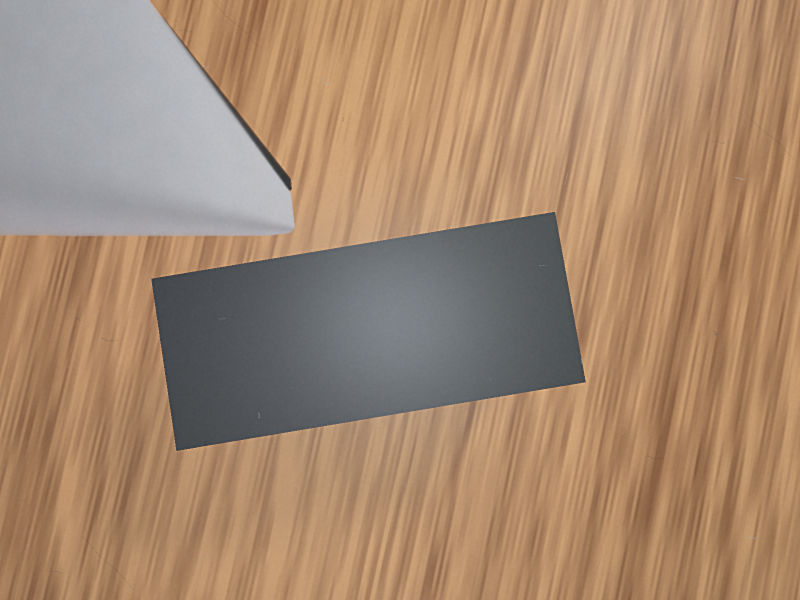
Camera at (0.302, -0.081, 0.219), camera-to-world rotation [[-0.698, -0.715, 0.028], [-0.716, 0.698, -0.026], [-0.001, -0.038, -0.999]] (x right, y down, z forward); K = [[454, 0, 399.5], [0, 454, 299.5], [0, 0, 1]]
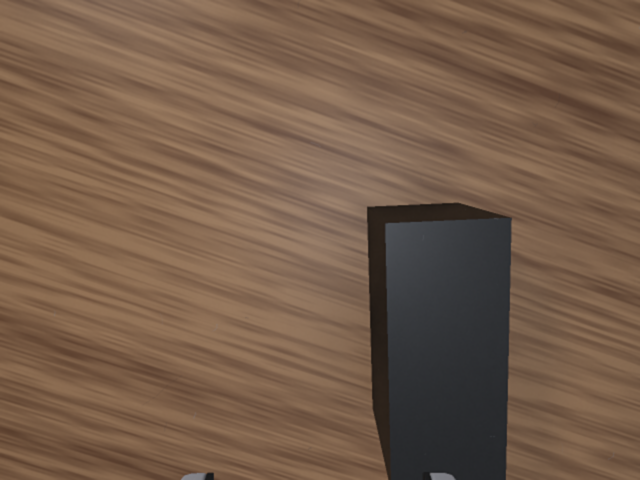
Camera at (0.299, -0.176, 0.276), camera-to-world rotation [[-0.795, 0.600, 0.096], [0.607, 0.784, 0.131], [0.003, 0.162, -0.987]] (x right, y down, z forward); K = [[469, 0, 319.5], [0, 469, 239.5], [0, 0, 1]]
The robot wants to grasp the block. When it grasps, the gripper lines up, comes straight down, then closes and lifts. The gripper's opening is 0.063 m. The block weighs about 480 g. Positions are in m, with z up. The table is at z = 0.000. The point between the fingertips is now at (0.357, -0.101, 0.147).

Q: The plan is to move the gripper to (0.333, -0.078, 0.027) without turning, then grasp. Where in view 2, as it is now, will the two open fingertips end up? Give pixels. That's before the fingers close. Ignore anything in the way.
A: (320, 341) and (432, 341)

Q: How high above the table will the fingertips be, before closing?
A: 0.027 m

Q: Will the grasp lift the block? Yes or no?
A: No
